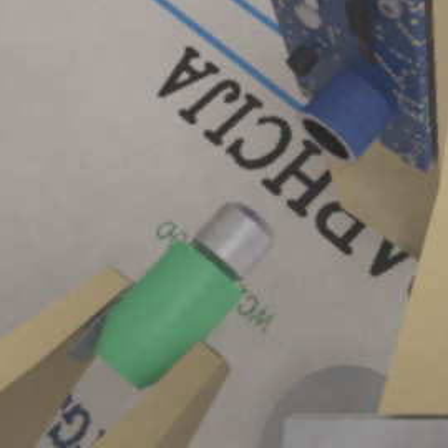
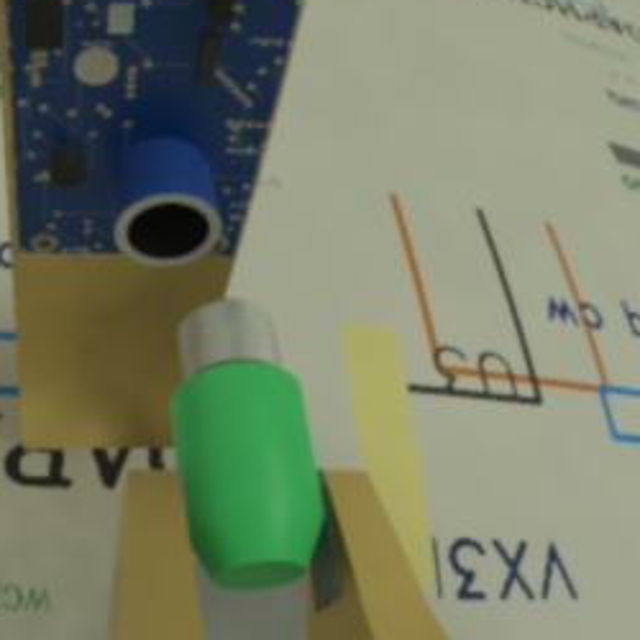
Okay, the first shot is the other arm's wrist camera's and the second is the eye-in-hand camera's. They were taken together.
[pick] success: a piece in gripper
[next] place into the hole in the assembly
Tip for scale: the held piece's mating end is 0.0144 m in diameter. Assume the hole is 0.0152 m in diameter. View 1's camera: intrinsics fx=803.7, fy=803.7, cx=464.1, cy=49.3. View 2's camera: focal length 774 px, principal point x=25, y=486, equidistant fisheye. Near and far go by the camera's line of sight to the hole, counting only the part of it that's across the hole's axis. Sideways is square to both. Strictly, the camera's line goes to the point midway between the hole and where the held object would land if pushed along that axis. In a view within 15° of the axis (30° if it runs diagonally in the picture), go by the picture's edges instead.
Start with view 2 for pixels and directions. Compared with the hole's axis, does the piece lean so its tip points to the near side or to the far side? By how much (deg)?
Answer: 0 degrees

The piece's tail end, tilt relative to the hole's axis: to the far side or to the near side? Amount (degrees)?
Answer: 0 degrees

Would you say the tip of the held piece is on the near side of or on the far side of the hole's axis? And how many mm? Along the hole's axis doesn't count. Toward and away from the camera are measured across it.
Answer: 8.8 mm to the near side

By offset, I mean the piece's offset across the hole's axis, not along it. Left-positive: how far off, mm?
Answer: -6.7 mm

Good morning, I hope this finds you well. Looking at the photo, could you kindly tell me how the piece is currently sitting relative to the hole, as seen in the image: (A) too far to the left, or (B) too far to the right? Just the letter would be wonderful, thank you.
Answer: B

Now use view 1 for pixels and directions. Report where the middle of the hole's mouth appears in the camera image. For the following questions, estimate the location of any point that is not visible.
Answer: x=325, y=139

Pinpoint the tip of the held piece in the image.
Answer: x=255, y=216

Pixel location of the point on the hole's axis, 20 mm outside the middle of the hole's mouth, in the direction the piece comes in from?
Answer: x=271, y=200

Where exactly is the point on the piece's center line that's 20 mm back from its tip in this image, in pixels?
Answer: x=190, y=290

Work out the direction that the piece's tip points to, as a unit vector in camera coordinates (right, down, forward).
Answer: [0.57, -0.68, 0.46]

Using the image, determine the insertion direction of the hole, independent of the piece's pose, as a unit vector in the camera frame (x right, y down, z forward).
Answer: [0.57, -0.68, 0.46]

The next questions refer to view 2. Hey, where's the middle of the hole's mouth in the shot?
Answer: x=168, y=231

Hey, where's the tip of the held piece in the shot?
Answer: x=223, y=318

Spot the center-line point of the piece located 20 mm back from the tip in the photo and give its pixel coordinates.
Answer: x=241, y=437

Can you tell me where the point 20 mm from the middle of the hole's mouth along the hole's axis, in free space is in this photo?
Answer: x=180, y=320

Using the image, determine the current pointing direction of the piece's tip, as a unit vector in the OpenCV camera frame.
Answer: [0.00, -0.91, 0.41]

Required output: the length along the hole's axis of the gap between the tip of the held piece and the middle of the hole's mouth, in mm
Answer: 27.2

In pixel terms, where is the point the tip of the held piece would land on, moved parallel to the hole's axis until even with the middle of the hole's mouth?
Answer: x=200, y=192

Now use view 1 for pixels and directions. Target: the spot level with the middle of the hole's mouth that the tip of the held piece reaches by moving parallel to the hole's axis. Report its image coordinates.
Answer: x=333, y=128
